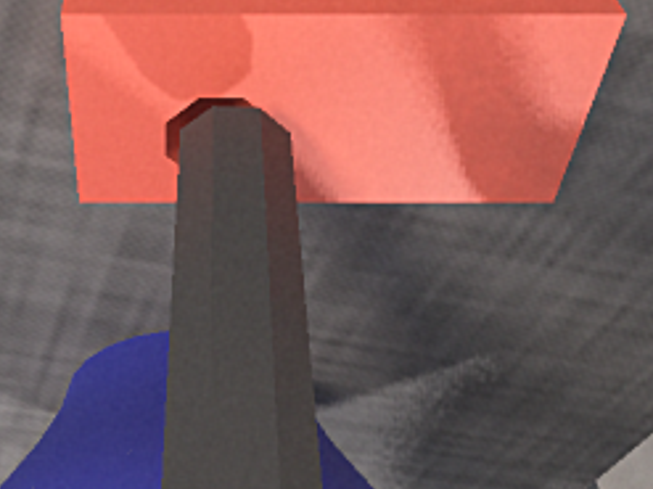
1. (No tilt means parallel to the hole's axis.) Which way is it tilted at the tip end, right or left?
right
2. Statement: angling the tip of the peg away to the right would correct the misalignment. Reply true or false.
false
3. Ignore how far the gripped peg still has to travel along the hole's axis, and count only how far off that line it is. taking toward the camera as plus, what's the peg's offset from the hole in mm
+6 mm
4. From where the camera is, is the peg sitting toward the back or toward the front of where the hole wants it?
front
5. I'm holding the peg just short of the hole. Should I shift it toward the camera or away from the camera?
I should shift it away from the camera.
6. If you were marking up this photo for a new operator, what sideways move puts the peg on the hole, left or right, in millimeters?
Left, 2 mm
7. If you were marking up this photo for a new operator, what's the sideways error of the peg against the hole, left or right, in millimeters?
Right, 2 mm
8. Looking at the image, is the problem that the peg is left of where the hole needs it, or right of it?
It's right of it.
